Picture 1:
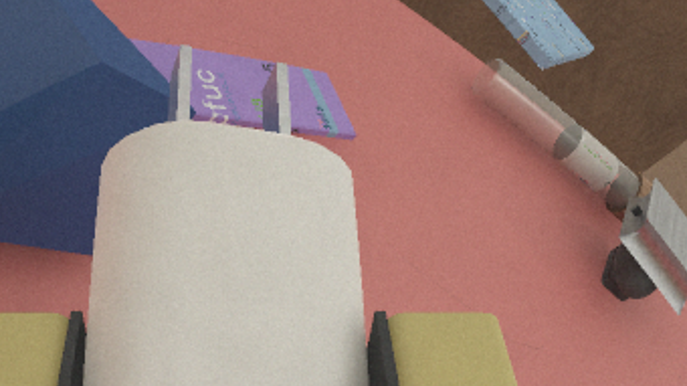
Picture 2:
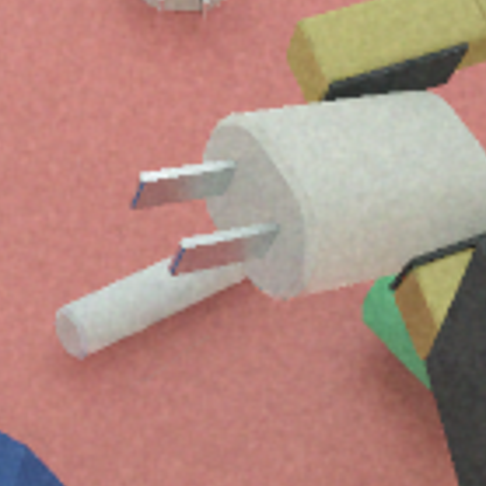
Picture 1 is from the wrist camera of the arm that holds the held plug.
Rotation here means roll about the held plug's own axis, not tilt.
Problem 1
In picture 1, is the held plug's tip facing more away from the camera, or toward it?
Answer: away
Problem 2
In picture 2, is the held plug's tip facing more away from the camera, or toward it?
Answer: toward
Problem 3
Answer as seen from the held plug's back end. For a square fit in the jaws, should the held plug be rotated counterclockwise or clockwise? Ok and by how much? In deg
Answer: 15° counterclockwise
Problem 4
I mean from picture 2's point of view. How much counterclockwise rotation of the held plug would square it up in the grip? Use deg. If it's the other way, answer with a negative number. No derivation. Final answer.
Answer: -15
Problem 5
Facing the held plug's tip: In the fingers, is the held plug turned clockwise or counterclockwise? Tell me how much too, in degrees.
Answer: 15° counterclockwise
